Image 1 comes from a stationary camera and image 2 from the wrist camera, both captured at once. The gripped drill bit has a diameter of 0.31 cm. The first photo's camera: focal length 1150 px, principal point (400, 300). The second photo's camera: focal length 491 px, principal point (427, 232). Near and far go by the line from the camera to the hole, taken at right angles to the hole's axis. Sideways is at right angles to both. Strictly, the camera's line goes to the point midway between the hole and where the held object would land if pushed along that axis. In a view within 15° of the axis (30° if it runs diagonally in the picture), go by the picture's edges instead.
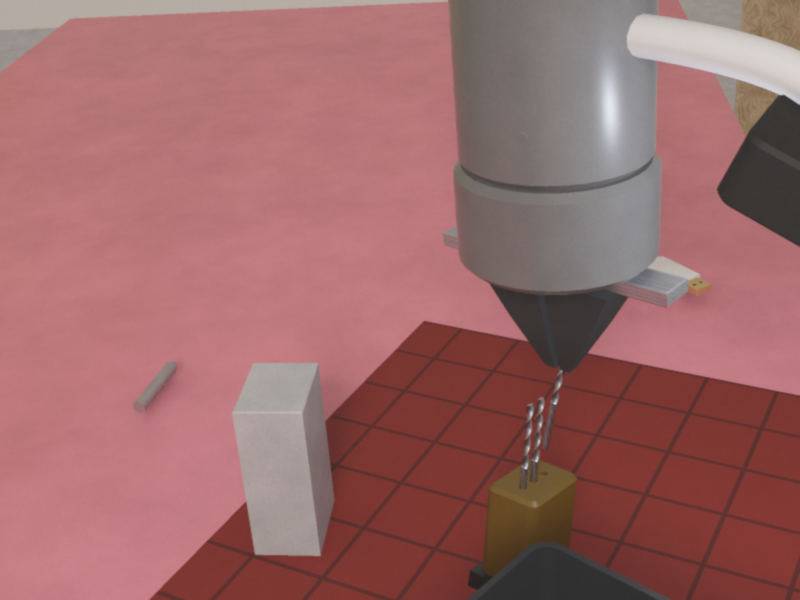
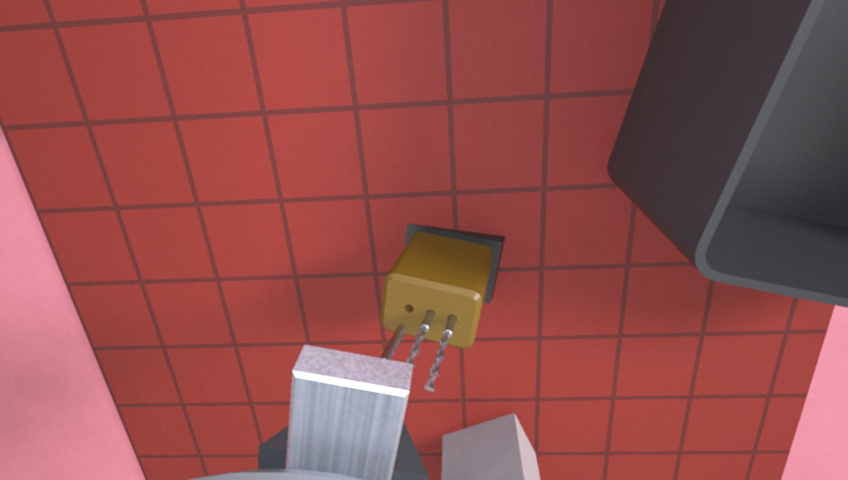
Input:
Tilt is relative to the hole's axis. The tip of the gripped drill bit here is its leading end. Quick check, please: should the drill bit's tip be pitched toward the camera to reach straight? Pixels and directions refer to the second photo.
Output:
Yes

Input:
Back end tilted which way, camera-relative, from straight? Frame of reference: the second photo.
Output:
Toward the camera.
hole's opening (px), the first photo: (543, 473)
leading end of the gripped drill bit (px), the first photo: (544, 448)
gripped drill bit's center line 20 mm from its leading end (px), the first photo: (553, 406)
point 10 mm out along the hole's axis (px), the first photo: (545, 452)
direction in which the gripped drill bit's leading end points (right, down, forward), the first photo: [-0.12, 0.90, 0.41]
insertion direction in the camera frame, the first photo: [-0.04, 0.94, 0.35]
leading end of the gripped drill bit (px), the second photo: (402, 327)
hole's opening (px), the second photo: (408, 308)
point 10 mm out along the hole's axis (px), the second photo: (401, 323)
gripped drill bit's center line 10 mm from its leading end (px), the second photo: (394, 342)
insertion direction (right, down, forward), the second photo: [0.22, -0.37, 0.90]
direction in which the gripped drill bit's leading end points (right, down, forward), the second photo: [0.20, -0.28, 0.94]
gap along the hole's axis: 12.2 mm
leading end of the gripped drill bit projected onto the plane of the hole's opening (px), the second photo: (411, 309)
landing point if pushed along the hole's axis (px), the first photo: (542, 474)

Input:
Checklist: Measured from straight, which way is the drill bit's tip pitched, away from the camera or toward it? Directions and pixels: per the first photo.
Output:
The tip is pitched 3.1° away from the camera.

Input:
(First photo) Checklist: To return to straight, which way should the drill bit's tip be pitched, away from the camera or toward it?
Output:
The tip should be pitched 3.1° toward the camera.
